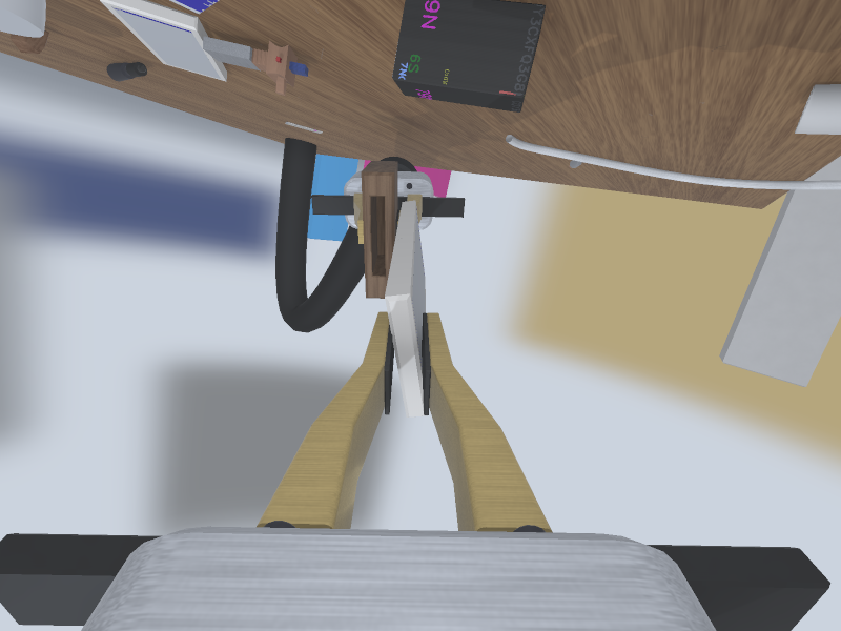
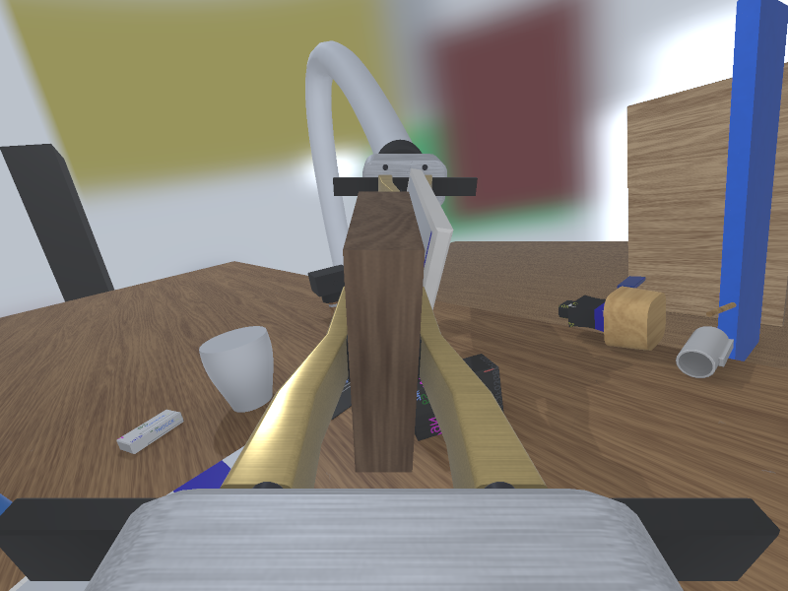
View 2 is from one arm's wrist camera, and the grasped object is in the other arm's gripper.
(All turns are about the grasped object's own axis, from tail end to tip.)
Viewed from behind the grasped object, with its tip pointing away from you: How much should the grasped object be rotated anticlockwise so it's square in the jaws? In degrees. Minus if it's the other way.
-8
